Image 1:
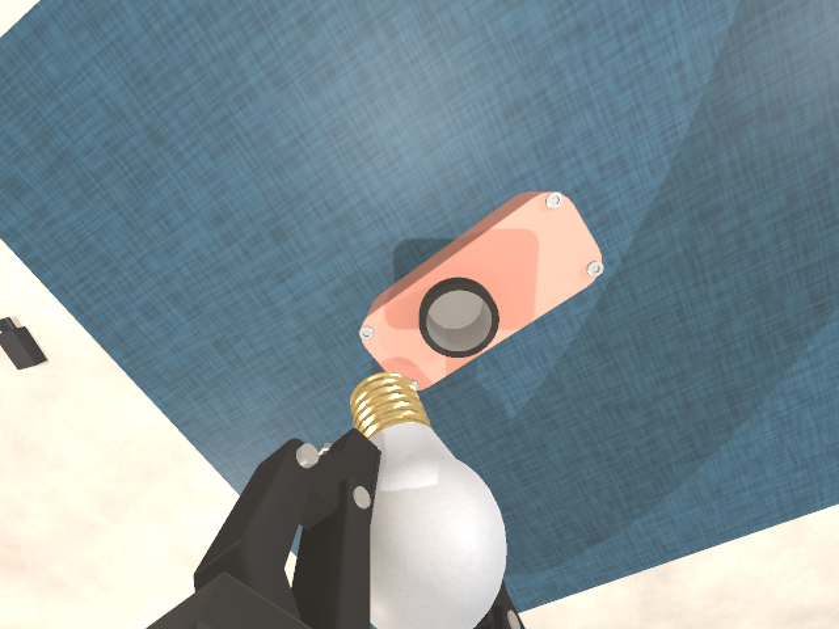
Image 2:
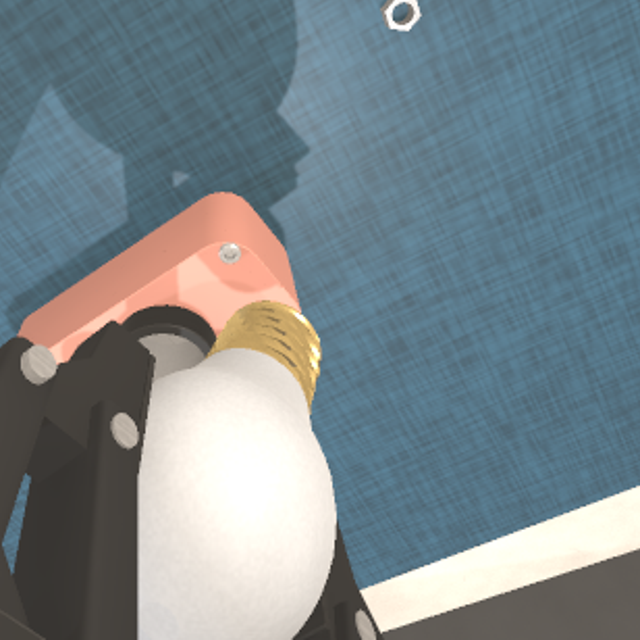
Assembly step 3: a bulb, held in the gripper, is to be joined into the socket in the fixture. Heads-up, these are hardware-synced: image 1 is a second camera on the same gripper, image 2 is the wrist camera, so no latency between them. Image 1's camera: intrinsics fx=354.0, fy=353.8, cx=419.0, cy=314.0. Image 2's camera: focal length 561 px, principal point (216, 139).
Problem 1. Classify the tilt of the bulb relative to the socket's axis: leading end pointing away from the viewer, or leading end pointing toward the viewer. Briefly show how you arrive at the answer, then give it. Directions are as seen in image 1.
If it were straight, the bulb would be seen about 33° from end-on
It's seen about 45° from end-on
Its tail end leans 45 - 33 = 12° away from the viewer, so its leading end points toward the viewer
=> toward
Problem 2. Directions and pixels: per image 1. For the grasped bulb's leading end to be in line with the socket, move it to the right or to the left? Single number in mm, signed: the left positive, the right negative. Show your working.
Leading end at (382, 396), socket at (458, 321)
Gap along the axis ≈ 18.0 mm
Pushed straight in, it lands at (387, 373)
Its miss has a component of 68.8 px to the left
Scale that way ≈ 2.38 px/mm
Offset = 68.8 / 2.38 = 28.9 mm
=> -28.9
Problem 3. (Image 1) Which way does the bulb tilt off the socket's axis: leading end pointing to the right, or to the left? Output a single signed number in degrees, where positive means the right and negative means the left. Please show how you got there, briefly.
Leading end at (382, 396)
50 mm back along its center line: (420, 524)
If it were straight, that would be at (358, 505)
The difference has a component of 61.4 px to the right
At about 3.86 px/mm, that's 61.4 / 3.86 = 15.9 mm
Its tail end leans asin(15.9 / 50) = 19° that way, so its leading end points to the left
=> -19
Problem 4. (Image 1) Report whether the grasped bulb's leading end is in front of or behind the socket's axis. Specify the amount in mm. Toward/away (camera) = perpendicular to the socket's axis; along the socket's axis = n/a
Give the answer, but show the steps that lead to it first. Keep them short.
Image 1: leading end at (382, 396), socket at (458, 321)
Image 2: leading end at (272, 346), socket at (163, 369)
Let g be the gap along the axis, d the offset away from image 1's camera, and s the offset to the right in image 1
s ≈ -28.9 mm
In image 1 it looks 21.3 mm out along the axis: 0.35 g + 0.9 d + 0.26 s = 21.3
In image 2 it looks -7.4 mm out along the axis: 0.69 g - 0.72 d + 0.05 s = -7.4
Solving: g = 17.6 mm, d = 25.2 mm
=> behind, 25.2 mm
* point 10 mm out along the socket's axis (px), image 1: (461, 330)
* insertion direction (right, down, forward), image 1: [0.02, -0.32, 0.95]
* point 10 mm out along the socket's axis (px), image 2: (161, 395)
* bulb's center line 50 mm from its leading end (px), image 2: (213, 489)
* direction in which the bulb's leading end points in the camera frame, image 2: [0.30, -0.14, 0.94]
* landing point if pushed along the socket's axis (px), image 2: (265, 301)
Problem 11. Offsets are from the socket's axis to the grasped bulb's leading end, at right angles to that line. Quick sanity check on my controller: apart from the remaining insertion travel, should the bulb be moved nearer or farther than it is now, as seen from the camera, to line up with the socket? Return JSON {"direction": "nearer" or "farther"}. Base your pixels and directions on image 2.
{"direction": "farther"}
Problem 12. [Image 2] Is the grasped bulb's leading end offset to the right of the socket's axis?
yes
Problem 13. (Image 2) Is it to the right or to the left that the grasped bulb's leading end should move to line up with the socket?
left
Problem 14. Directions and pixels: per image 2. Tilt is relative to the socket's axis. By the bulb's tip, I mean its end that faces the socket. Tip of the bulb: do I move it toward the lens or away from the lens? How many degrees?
Toward the lens, 13°
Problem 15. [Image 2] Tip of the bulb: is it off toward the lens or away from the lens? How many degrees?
Away from the lens, 13°
